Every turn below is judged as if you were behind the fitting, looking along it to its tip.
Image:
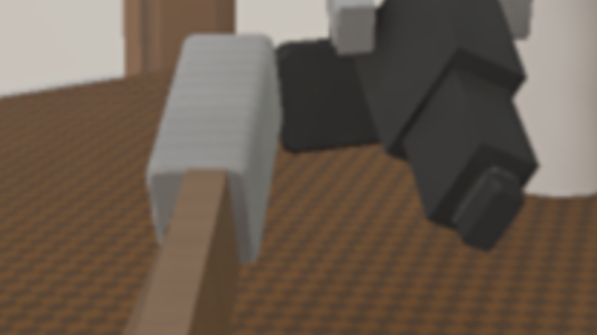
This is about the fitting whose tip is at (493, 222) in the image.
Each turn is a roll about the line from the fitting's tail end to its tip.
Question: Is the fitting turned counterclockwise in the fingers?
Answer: Yes
